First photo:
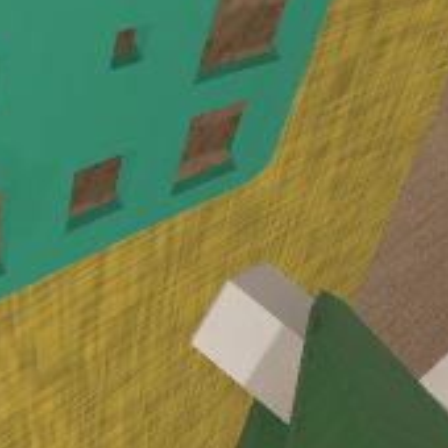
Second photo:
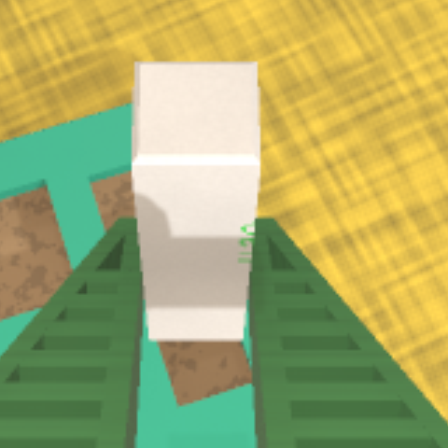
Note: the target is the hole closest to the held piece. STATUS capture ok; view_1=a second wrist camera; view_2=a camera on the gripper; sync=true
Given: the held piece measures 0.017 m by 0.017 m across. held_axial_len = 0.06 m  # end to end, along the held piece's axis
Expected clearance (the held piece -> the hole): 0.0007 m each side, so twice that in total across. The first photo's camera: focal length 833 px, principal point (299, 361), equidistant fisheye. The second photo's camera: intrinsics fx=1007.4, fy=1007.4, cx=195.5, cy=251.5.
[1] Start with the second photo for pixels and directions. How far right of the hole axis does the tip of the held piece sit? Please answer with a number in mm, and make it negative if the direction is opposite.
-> -0.8

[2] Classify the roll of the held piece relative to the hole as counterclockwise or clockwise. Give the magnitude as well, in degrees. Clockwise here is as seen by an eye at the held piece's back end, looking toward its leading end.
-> 18° clockwise

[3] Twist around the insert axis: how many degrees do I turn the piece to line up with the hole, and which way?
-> 18°, counterclockwise

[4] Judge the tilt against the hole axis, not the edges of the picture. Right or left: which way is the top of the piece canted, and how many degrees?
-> Right, 2 degrees

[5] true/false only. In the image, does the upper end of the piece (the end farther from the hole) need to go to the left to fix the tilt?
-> true

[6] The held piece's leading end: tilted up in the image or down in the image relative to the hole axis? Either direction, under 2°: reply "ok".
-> Down
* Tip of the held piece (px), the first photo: (226, 299)
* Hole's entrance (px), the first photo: (100, 191)
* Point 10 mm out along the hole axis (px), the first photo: (128, 215)
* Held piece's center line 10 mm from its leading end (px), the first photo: (263, 329)
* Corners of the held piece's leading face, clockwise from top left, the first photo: (225, 279), (260, 263), (227, 316), (192, 336)
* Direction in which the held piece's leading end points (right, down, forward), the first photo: [-0.77, -0.63, 0.13]
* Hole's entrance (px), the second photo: (204, 356)
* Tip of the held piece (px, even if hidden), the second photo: (196, 300)
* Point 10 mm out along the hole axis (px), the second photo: (203, 344)
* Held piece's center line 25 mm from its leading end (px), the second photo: (196, 234)
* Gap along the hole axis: 41.2 mm
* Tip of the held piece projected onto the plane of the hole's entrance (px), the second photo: (201, 355)
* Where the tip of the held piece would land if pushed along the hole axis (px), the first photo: (102, 188)

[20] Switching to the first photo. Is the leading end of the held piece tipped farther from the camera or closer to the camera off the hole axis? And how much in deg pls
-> 7° closer

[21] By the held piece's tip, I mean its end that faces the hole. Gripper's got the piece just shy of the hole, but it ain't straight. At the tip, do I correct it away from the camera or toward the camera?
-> Away
